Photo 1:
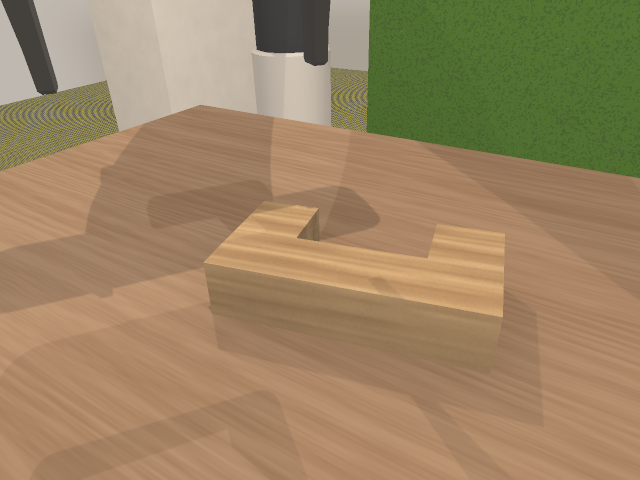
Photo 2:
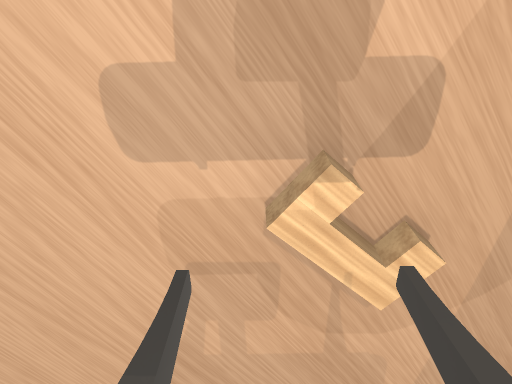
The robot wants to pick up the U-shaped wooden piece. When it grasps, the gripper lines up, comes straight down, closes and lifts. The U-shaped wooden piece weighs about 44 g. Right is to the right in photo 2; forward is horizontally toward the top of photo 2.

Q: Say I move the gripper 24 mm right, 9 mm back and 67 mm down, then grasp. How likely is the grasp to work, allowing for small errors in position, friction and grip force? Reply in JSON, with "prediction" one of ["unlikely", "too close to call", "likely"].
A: {"prediction": "likely"}

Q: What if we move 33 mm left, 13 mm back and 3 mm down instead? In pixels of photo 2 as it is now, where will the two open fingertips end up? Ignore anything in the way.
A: (109, 300) and (303, 297)

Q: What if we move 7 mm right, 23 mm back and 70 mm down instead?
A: (227, 228) and (355, 225)
